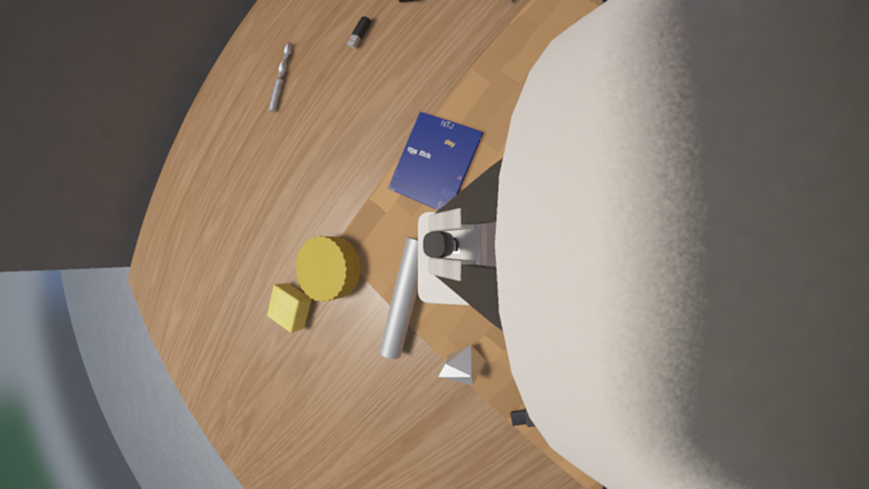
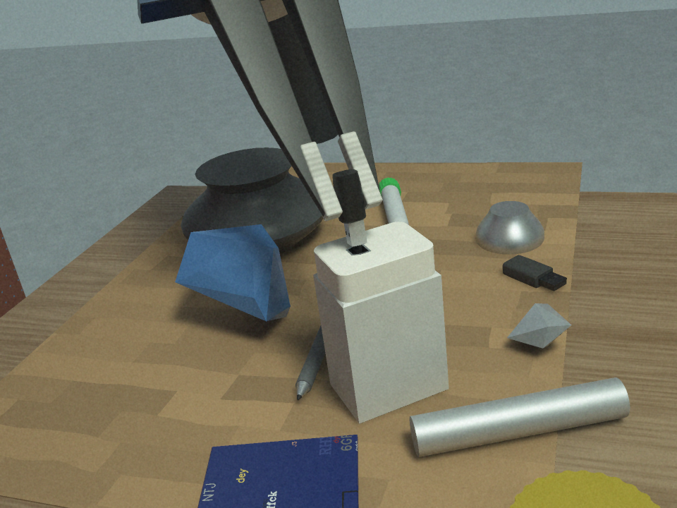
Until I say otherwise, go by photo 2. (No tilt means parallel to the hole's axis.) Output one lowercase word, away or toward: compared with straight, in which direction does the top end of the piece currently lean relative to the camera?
away
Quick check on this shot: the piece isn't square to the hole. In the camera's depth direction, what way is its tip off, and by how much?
Toward the camera, 7.0°
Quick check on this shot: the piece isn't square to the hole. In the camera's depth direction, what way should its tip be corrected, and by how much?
Away from the camera, 7.0°
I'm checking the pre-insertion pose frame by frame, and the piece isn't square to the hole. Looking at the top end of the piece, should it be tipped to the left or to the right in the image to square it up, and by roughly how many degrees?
To the right, about 2.3°
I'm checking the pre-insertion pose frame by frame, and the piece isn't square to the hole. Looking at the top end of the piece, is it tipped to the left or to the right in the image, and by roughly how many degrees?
To the left, about 2.3°
